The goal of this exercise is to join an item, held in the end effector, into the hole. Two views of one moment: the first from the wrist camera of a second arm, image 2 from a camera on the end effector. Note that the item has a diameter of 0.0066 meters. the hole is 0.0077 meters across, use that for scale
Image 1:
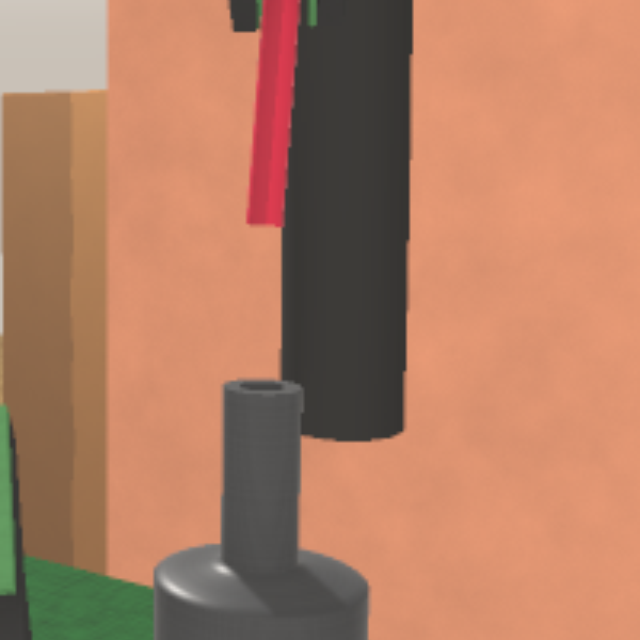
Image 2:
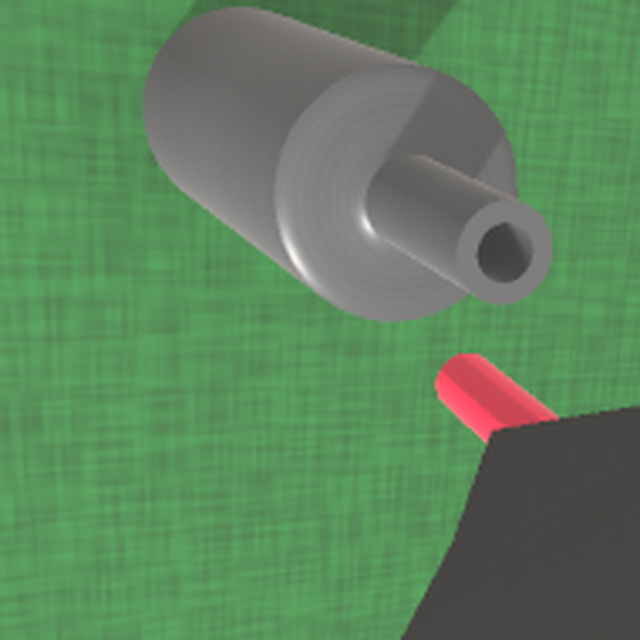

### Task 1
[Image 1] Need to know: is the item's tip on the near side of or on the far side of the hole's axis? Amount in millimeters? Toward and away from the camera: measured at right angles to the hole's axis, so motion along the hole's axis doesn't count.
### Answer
far side, 18.3 mm
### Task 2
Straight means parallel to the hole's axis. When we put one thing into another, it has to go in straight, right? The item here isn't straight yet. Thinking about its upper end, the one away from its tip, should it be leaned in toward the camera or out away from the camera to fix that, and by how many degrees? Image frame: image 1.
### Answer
In toward the camera, 4.2 degrees.
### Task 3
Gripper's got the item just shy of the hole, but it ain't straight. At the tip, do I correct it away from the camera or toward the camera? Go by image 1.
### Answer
Away
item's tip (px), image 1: [264, 225]
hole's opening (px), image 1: [262, 386]
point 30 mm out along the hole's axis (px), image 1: [264, 212]
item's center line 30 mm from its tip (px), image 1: [276, 61]
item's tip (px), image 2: [466, 382]
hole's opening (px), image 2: [505, 253]
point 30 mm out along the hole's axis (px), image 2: [623, 317]
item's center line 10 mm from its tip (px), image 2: [498, 410]
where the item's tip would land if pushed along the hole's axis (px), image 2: [376, 317]
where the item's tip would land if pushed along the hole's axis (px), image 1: [262, 366]
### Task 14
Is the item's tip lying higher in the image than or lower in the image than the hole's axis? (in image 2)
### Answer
lower
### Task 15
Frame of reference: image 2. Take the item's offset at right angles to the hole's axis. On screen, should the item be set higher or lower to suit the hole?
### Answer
higher
